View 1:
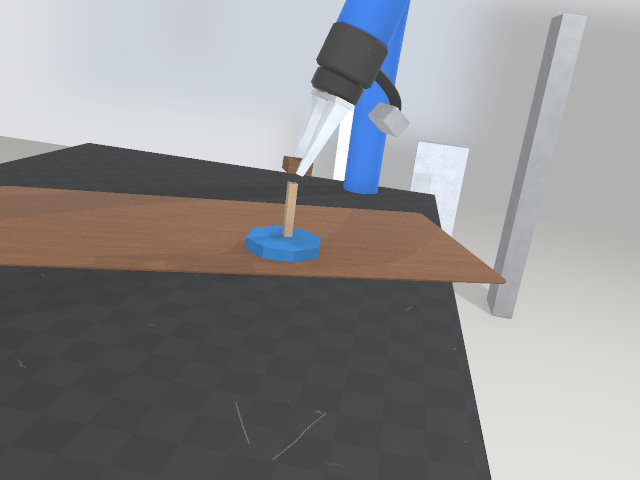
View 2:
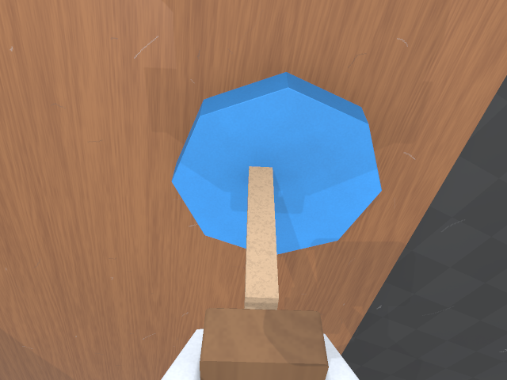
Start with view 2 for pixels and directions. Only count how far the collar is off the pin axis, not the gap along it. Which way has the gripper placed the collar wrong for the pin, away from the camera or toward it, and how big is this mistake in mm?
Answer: Toward the camera, 3 mm.
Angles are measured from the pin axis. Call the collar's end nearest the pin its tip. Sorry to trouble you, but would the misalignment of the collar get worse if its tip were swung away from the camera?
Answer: Yes
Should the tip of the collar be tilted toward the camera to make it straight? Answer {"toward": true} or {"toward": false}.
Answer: {"toward": true}
